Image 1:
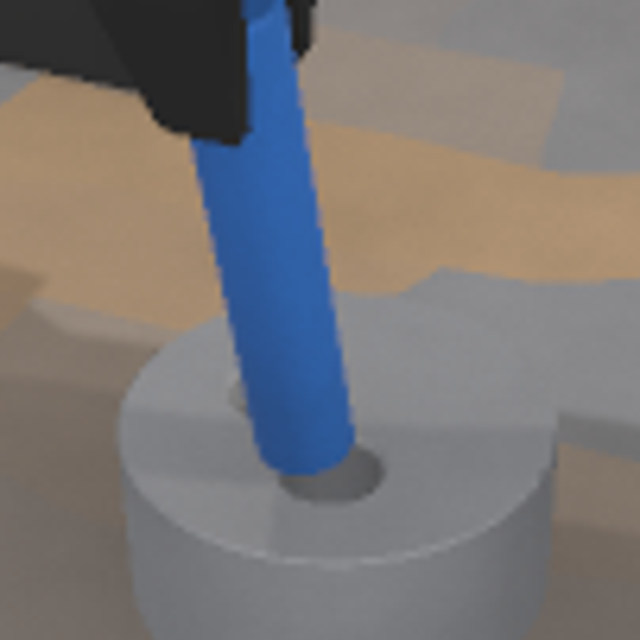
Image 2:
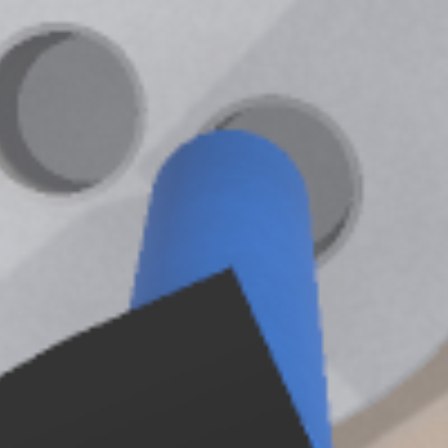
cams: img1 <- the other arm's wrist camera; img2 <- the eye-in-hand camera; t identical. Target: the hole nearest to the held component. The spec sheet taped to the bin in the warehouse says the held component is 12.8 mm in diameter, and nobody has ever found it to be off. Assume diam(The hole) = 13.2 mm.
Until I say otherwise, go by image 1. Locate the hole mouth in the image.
(331, 467)
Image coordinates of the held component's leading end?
(305, 442)
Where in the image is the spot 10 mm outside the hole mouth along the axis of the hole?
(330, 406)
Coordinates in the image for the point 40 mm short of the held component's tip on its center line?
(261, 205)
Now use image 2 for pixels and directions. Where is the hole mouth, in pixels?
(271, 187)
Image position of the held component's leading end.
(229, 207)
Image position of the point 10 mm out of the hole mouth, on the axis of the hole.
(266, 193)
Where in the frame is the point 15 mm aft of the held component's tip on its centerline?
(227, 254)
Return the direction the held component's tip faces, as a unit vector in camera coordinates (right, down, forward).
[0.04, 0.00, 1.00]
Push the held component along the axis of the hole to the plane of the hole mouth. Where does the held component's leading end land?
(231, 205)
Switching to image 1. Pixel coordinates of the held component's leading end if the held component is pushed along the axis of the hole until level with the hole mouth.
(306, 460)
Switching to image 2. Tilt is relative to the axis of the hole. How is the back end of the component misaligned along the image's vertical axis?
Tilted down
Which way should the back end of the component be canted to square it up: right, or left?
It should be canted left.
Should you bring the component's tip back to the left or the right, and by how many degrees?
The right, 2°
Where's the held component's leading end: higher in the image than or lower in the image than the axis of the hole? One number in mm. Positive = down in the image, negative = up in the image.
+1.5
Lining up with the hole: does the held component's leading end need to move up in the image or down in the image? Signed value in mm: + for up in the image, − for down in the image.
+1.5
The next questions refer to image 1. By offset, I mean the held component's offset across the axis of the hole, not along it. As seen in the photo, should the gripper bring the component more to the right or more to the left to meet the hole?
It should bring it more to the right.
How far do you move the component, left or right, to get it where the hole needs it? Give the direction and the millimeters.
3.2 mm right
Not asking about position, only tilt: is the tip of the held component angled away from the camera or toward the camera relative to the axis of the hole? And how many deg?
away, 8°
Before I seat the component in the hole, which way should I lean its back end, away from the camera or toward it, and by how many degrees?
Away from the camera, by 8 degrees.
